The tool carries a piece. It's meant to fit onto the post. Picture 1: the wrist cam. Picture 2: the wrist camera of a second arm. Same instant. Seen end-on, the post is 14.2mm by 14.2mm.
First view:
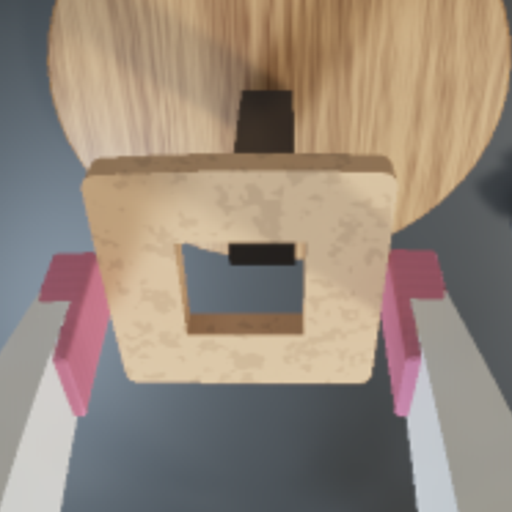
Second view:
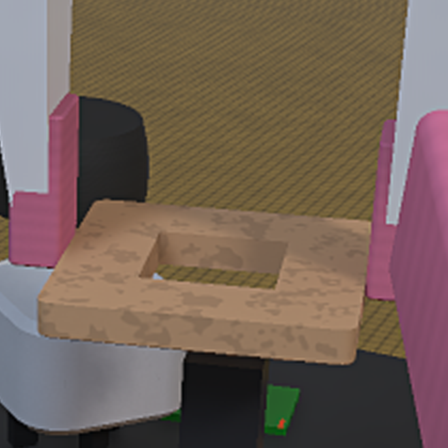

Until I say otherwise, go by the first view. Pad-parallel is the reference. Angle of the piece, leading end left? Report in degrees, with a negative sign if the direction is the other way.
0
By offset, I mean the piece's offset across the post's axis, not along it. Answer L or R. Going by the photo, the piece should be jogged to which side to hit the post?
R
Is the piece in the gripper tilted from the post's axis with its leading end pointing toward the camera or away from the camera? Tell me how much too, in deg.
0°
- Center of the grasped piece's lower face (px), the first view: (244, 270)
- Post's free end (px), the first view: (261, 239)
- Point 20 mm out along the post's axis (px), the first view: (259, 304)
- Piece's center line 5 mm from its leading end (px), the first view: (242, 287)
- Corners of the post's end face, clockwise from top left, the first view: (225, 212), (296, 211), (295, 265), (229, 265)
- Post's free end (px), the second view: (227, 349)
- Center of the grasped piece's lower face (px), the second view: (213, 292)
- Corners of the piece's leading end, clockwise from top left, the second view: (95, 230), (373, 253), (353, 367), (34, 337)
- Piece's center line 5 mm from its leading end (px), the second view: (214, 266)
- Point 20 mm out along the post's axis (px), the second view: (234, 245)
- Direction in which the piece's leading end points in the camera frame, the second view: [-0.02, 0.89, 0.45]
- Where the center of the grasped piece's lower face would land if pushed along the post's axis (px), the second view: (210, 347)
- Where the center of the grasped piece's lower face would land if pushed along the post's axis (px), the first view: (246, 237)
